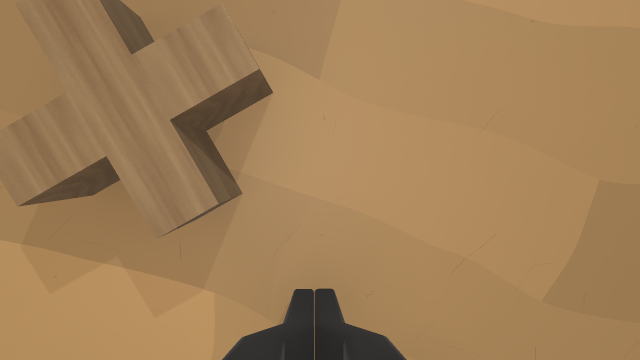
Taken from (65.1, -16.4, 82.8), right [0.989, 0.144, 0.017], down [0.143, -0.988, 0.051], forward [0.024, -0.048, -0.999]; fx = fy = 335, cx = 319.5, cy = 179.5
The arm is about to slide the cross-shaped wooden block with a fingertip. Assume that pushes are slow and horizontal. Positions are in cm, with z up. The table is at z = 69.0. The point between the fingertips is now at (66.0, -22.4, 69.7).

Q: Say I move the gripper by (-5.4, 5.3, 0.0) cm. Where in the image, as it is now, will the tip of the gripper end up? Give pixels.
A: (195, 165)

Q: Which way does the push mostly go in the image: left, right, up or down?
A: up

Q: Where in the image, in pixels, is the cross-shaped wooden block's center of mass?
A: (147, 114)

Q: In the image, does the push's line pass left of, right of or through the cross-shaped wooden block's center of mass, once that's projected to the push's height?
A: Through it

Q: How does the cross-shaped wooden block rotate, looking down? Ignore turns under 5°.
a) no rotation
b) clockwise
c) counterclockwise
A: a

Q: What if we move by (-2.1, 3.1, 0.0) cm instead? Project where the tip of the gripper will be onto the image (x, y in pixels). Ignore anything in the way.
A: (272, 232)
